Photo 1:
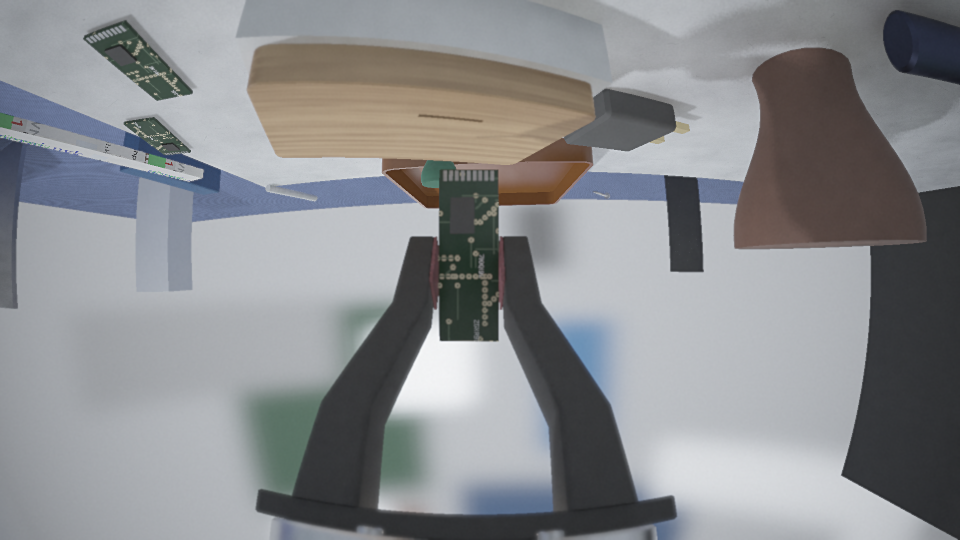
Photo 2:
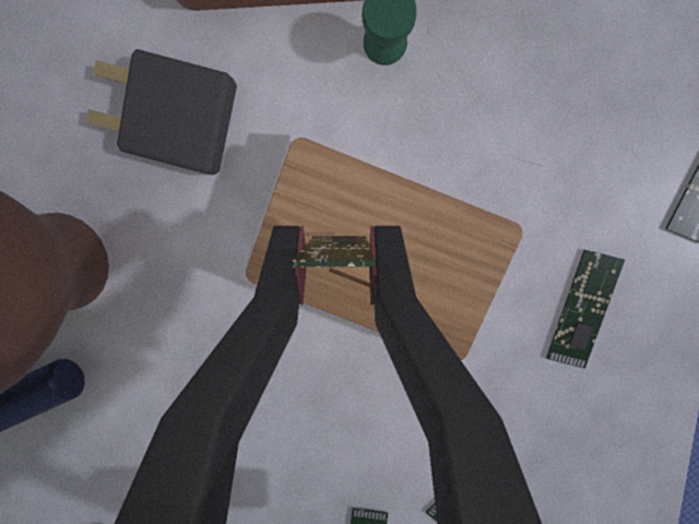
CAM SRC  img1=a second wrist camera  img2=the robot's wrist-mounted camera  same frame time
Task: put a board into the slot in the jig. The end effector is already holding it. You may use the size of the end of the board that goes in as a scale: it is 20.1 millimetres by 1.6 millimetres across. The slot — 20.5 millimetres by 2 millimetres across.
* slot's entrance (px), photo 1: (451, 118)
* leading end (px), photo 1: (468, 169)
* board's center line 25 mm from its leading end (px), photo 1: (468, 242)
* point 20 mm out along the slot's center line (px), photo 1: (452, 181)
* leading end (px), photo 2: (339, 237)
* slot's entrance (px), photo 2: (351, 278)
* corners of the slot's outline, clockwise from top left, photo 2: (330, 266), (375, 284), (373, 289), (328, 271)
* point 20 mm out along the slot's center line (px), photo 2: (350, 288)
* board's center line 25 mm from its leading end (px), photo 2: (337, 246)
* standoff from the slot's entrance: 12.0 mm
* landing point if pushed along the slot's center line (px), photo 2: (341, 234)
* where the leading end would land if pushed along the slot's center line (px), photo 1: (467, 137)
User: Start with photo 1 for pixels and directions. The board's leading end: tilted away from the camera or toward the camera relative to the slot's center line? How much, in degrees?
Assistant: 1° away
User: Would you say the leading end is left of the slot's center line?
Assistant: no
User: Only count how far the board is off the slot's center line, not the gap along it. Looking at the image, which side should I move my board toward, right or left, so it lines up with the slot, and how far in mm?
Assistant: Left, 5.2 mm
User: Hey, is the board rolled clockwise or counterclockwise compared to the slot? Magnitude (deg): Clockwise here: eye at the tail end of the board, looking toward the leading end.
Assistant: 21° counterclockwise
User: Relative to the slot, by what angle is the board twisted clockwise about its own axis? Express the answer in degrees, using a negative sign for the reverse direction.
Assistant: -21
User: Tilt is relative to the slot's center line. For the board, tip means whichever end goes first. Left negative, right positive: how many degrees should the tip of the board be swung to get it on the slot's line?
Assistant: -2°
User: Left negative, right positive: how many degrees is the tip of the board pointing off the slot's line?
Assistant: 2°
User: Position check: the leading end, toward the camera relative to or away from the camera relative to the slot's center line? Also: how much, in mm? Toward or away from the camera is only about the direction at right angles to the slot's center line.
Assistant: 18.0 mm away
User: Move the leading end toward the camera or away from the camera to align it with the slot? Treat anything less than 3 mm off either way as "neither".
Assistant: toward
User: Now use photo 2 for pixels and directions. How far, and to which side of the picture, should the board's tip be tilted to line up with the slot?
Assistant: 2° to the right
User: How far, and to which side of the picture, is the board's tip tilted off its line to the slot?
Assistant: 2° to the left
